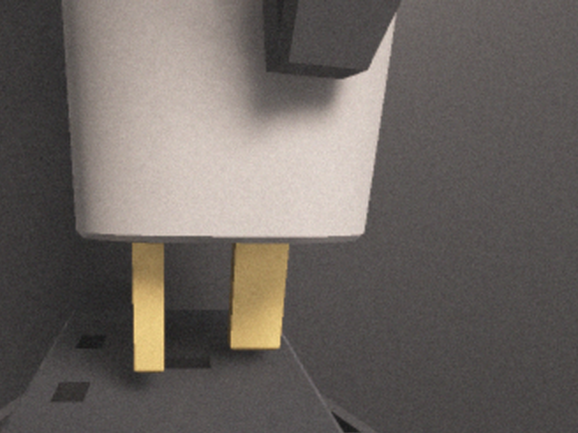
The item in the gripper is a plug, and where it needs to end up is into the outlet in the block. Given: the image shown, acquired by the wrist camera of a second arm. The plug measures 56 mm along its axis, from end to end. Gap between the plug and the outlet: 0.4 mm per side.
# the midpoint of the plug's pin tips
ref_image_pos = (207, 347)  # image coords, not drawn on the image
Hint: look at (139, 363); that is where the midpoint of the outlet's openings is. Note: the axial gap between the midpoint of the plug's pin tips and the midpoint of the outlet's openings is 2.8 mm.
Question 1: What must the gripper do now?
Swing the plug's back end 5 degrees toward the camera, pivoting on its tip. Move the plug 11.4 mm left. Then guide it straight in.
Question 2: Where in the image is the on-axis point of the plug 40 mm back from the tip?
(217, 56)
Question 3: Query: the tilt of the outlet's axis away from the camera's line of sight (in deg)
68 degrees
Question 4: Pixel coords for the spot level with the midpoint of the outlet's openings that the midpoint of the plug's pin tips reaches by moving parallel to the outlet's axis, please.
(206, 363)
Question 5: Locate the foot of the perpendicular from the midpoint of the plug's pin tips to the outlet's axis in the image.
(138, 347)
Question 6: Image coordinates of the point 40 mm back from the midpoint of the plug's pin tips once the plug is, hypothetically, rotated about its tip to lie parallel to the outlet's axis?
(216, 50)
